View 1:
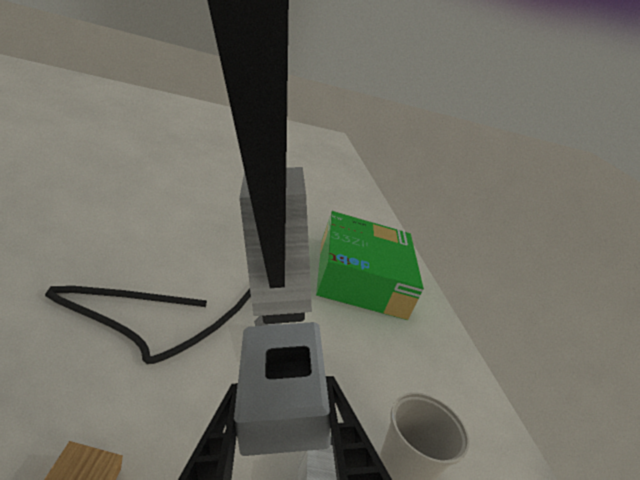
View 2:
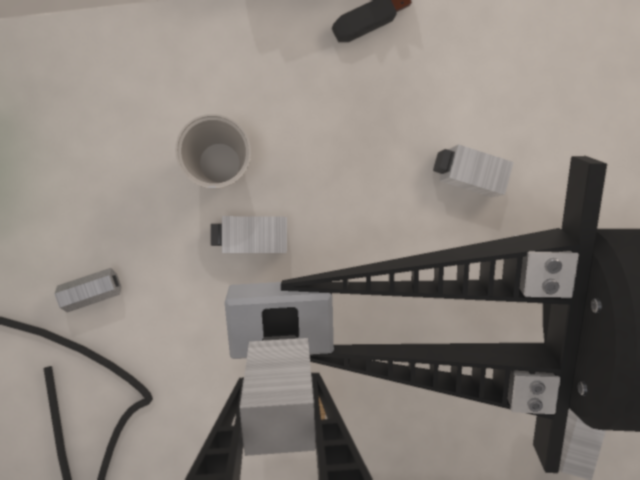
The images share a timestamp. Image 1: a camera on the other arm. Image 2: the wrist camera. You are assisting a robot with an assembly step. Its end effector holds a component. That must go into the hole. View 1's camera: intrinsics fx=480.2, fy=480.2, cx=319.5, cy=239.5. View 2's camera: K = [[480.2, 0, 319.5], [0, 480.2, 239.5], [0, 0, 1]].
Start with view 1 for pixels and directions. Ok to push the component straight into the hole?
Yes. It's lined up and straight, so slide it straight in.

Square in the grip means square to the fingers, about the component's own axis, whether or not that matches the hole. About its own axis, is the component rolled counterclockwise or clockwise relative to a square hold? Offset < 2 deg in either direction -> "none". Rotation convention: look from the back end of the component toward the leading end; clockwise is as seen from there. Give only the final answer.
none
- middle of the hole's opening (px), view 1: (288, 361)
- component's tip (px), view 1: (283, 311)
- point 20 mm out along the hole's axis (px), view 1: (283, 311)
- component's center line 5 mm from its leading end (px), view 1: (282, 297)
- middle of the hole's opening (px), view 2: (280, 324)
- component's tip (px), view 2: (280, 350)
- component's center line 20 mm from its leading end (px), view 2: (279, 383)
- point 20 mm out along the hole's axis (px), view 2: (280, 350)
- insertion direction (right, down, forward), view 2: [-0.07, -0.31, 0.95]
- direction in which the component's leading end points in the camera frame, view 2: [-0.07, -0.31, 0.95]
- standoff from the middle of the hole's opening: 20.1 mm
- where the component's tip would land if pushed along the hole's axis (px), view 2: (280, 324)
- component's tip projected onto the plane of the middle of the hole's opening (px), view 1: (288, 361)
